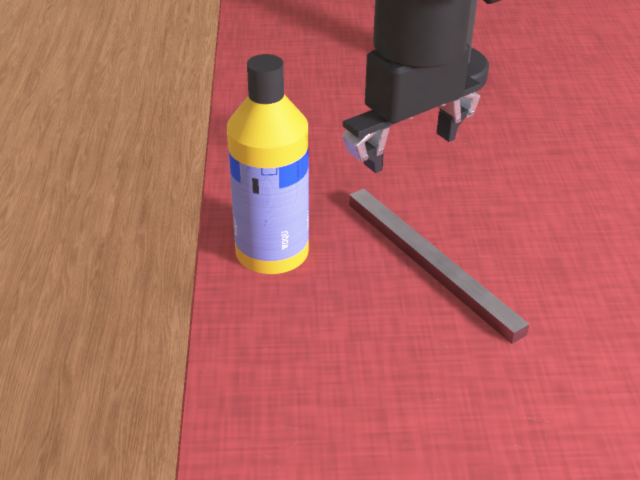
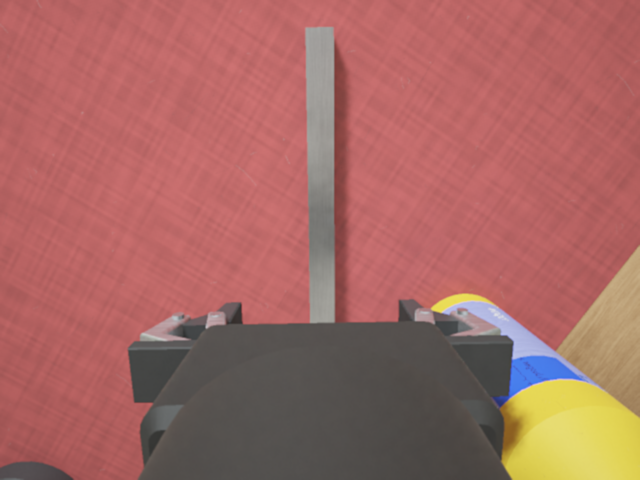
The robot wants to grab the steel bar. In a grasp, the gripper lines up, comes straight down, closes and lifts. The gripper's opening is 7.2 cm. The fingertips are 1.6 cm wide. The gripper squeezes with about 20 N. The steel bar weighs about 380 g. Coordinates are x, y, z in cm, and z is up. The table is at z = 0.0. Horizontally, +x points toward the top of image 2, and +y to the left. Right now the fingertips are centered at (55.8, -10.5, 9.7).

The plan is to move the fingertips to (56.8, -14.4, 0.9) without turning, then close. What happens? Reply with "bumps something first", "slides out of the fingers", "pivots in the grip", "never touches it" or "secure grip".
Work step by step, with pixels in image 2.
Open fingertips: (323, 254) and (428, 252)
Their height above the table: 0.9 cm
Way in: a finger hits the steel bar at (323, 266).
Answer: bumps something first
